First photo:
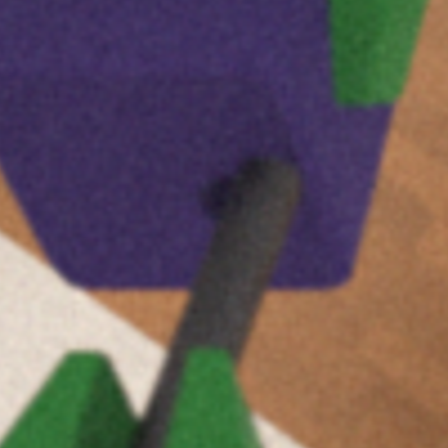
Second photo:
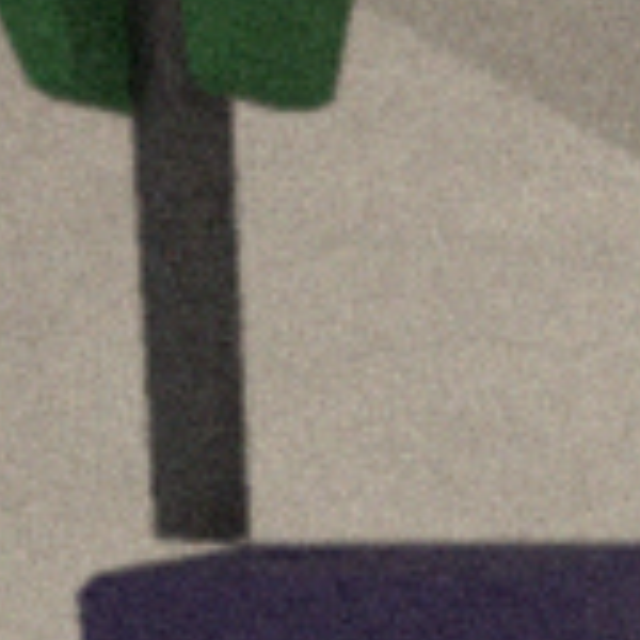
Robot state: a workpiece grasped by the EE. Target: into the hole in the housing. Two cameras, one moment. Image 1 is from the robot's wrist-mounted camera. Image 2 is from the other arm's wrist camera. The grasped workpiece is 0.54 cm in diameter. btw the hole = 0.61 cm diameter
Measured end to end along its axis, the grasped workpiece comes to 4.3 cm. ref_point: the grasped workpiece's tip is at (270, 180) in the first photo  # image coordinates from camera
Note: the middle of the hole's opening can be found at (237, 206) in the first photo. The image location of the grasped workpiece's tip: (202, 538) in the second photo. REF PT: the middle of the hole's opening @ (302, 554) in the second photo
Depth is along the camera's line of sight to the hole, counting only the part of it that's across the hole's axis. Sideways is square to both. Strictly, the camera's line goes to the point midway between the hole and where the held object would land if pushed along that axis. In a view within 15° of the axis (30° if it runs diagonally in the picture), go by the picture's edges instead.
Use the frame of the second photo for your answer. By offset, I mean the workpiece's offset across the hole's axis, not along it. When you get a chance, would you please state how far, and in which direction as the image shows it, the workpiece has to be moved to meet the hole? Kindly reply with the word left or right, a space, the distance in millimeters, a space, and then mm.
right 5.5 mm
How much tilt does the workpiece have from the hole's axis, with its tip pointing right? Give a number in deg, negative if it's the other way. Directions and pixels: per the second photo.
-2
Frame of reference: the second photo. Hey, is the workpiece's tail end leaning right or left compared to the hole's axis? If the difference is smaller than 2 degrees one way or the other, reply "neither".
Right
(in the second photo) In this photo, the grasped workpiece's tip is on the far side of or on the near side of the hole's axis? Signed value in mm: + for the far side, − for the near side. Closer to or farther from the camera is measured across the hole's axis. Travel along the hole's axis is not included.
-2.1
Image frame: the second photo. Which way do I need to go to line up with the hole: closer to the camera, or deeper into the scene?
Deeper into the scene.
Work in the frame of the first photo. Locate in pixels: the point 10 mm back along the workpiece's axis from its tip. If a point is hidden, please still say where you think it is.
(236, 269)
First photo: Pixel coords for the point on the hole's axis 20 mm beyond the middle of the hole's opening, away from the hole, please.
(179, 390)
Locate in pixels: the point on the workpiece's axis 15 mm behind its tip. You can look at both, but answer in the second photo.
(189, 271)
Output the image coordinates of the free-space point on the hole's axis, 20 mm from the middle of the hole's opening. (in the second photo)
(274, 206)
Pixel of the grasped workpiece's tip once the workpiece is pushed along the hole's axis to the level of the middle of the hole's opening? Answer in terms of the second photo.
(204, 559)
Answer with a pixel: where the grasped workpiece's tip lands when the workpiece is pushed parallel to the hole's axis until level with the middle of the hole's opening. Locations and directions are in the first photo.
(273, 170)
